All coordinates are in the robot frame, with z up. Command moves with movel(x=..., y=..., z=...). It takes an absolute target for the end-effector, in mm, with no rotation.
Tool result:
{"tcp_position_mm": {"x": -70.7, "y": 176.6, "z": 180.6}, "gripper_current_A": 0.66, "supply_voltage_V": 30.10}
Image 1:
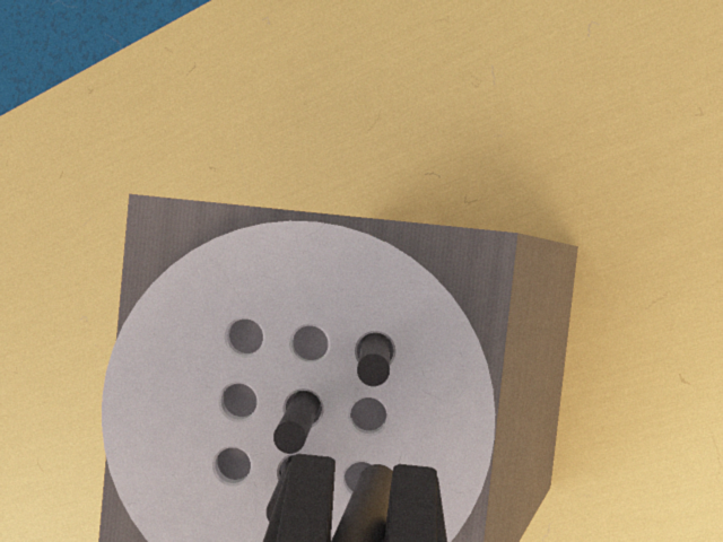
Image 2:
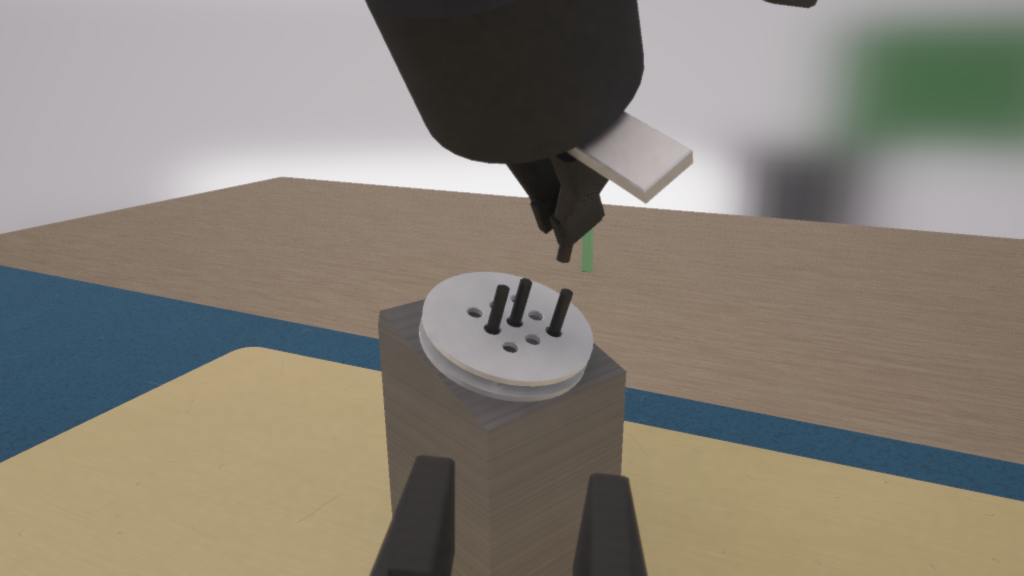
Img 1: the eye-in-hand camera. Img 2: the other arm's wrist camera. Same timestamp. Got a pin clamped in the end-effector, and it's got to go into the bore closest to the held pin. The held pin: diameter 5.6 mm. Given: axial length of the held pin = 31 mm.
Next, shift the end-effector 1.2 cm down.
movel(x=-70.7, y=176.6, z=168.6)
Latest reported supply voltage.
30.10 V
